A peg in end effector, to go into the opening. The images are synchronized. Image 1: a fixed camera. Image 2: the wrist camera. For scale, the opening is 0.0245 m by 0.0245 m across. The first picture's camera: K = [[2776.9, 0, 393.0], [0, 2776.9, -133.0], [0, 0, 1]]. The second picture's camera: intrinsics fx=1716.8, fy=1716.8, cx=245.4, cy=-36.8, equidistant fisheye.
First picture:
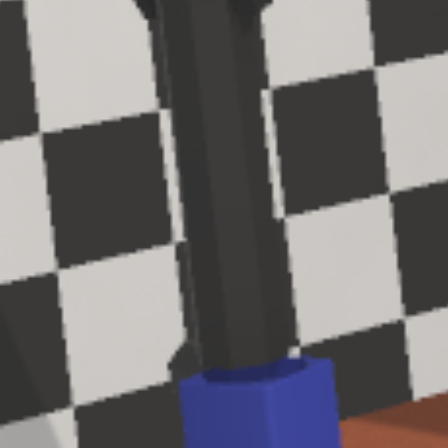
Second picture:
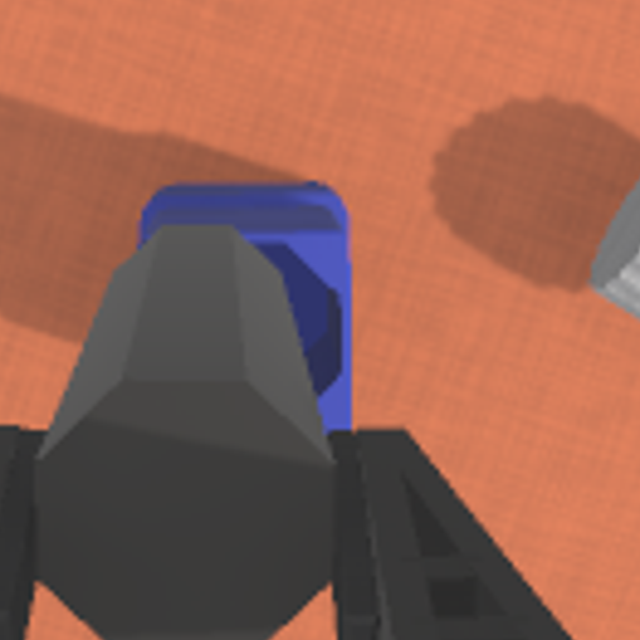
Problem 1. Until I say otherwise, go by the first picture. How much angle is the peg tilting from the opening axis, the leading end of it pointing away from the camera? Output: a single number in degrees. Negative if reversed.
+2
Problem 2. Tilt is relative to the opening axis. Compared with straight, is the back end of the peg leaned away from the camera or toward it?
Toward the camera
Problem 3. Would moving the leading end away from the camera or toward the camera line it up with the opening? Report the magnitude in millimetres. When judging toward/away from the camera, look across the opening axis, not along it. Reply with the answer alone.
Toward, 7.1 mm
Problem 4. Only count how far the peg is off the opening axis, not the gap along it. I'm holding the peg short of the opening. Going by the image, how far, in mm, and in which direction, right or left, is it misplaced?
2.2 mm, left
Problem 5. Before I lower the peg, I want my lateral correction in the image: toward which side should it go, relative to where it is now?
The right.
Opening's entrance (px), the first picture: (255, 370)
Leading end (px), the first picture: (244, 356)
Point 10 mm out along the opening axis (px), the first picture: (250, 328)
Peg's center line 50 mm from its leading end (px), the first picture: (220, 149)
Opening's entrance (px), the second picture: (245, 337)
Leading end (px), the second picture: (196, 307)
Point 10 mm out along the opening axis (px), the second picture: (245, 350)
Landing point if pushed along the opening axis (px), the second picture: (197, 305)
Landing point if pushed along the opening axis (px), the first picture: (245, 365)
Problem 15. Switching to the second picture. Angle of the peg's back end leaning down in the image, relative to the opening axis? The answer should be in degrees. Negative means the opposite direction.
+1
